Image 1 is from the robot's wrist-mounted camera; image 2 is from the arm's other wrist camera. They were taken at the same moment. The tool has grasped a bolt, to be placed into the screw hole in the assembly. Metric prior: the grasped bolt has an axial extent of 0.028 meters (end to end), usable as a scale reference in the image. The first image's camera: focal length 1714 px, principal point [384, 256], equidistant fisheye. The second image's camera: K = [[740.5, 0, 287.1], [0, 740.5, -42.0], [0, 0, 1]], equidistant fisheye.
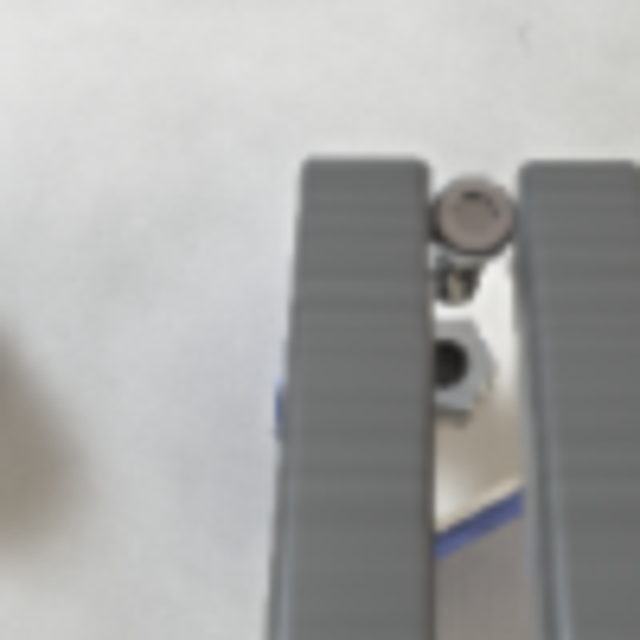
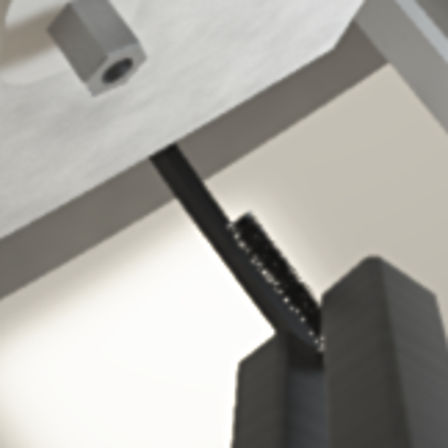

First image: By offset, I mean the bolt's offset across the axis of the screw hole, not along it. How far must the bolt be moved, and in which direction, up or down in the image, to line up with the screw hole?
2 mm down

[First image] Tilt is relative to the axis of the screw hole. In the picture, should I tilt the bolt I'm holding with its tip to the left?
No

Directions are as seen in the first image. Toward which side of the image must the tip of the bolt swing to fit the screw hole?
Right

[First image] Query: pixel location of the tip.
[453, 286]

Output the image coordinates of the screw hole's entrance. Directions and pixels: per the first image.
[443, 363]

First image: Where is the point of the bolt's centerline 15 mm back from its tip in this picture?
[464, 250]

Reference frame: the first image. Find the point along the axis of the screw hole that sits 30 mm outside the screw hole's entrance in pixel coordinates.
[452, 310]

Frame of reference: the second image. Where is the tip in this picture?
[239, 219]

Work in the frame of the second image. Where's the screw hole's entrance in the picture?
[117, 71]

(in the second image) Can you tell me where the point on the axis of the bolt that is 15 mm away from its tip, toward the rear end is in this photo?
[298, 294]

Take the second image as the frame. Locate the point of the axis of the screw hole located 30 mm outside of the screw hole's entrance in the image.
[224, 211]

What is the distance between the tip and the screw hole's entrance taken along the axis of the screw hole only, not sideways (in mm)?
32

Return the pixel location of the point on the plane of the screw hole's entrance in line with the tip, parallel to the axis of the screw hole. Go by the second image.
[124, 71]

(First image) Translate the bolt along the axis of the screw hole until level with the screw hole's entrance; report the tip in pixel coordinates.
[443, 346]

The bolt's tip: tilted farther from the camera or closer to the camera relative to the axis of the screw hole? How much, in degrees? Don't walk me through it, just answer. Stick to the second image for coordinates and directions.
1° closer
